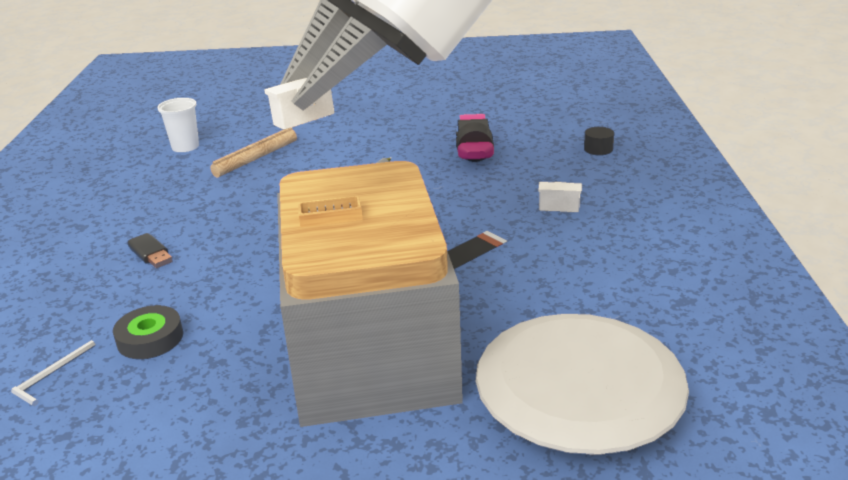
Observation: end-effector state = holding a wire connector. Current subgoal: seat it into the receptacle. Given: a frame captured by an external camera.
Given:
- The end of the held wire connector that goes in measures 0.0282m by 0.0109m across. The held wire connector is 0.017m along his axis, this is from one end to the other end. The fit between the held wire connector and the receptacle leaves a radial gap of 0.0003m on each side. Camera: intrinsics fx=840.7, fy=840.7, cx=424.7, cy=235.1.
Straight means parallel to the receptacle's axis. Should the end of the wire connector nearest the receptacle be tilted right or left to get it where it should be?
left

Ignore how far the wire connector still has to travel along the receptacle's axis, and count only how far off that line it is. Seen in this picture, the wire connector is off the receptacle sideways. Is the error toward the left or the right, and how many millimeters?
Toward the left, 7.0 mm

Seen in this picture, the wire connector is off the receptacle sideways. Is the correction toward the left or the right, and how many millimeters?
Toward the right, 7.0 mm

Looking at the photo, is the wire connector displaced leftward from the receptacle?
Yes

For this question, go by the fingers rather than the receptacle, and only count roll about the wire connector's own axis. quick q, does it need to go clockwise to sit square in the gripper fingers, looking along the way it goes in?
yes

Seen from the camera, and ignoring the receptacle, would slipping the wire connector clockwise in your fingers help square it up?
Yes

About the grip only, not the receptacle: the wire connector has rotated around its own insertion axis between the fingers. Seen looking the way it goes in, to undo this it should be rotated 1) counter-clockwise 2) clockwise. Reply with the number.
2

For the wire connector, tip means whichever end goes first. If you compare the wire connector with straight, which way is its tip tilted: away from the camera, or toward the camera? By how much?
Toward the camera, 4 degrees

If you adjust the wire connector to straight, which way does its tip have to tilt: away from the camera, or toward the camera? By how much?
Away from the camera, 4 degrees

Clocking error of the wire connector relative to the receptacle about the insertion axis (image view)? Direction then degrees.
CCW 28 deg

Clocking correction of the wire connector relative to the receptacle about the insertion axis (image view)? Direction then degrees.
CW 28 deg

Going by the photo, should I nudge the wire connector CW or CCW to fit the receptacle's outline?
Nudge it 28° CW.
